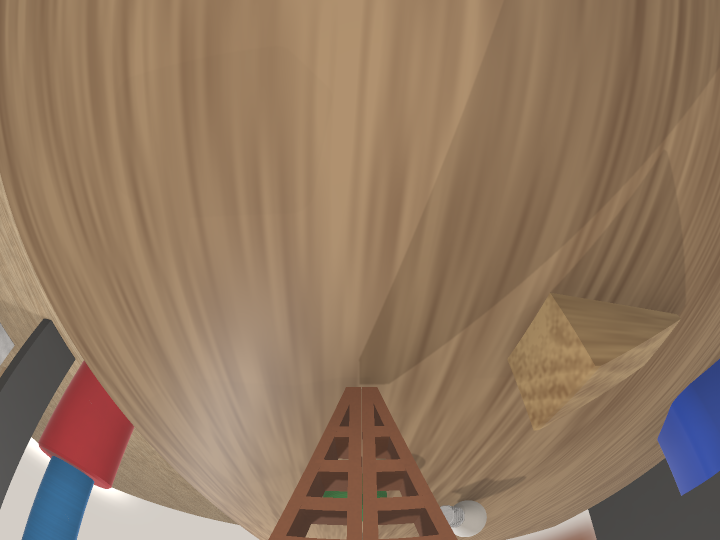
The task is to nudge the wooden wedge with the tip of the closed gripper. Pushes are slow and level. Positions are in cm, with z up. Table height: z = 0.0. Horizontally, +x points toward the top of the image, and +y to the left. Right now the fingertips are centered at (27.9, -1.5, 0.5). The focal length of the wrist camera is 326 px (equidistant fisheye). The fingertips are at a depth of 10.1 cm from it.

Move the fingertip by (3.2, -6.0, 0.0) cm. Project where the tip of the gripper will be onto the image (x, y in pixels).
(563, 322)

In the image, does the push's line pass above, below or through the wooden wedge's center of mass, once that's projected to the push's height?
Above it

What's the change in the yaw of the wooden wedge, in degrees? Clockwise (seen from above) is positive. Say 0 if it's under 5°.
10

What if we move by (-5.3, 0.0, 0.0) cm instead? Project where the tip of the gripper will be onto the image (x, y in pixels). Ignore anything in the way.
(361, 458)

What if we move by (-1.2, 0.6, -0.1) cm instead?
(345, 414)

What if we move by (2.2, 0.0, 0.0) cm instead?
(361, 356)
